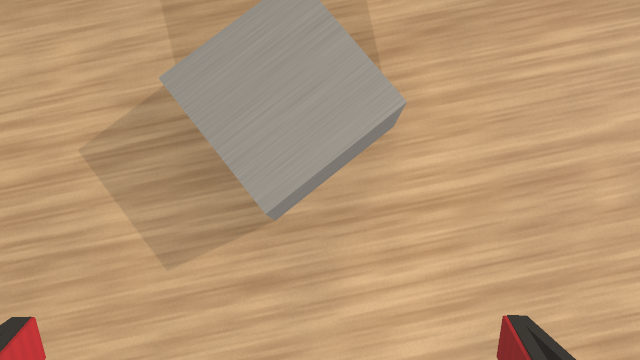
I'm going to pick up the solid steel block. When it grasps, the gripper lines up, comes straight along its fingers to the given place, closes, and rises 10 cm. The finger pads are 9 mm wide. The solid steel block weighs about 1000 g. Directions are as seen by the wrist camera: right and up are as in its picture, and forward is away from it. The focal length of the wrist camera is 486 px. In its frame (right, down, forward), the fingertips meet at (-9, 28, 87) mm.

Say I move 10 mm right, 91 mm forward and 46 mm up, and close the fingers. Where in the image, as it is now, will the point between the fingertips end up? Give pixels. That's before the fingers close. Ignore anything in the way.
(322, 129)

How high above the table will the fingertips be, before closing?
24 mm

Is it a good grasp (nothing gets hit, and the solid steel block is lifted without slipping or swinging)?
No.

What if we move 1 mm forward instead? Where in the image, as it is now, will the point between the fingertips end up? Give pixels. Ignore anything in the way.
(269, 335)

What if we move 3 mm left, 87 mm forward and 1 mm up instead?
(285, 254)

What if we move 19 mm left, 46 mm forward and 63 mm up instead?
(217, 53)

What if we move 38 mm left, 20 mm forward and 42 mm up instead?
(105, 118)

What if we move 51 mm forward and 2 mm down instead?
(288, 284)
